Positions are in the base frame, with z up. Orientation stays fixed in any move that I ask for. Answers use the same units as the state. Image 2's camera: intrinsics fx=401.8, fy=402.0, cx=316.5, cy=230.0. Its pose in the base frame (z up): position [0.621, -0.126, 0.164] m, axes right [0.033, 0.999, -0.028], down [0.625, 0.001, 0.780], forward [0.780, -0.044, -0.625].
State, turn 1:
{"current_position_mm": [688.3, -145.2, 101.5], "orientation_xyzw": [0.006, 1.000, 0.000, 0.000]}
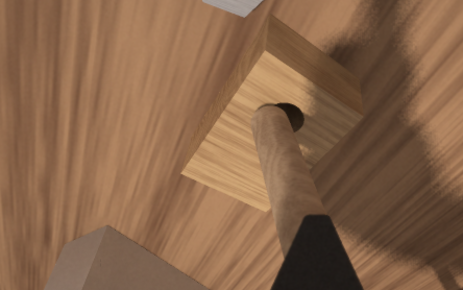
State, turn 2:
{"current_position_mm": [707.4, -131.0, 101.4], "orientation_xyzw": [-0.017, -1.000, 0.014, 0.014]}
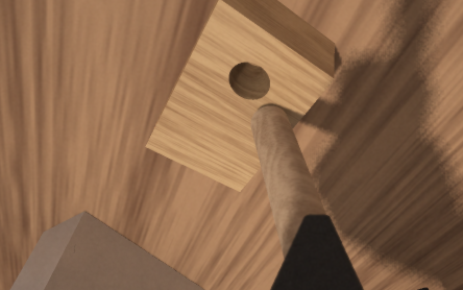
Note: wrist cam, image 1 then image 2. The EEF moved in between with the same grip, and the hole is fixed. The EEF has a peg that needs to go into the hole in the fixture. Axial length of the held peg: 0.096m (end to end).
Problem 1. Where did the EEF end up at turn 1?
[688.3, -145.2, 101.5]

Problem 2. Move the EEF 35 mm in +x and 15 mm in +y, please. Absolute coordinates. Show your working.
Now at [707.4, -131.0, 101.4]
Move by [35.0, 15.0, 0.0]
x: 707.4 + 35.0 = 742.4
y: -131.0 + 15.0 = -116.0
z: 101.4 + 0.0 = 101.4
So: [742.4, -116.0, 101.4]
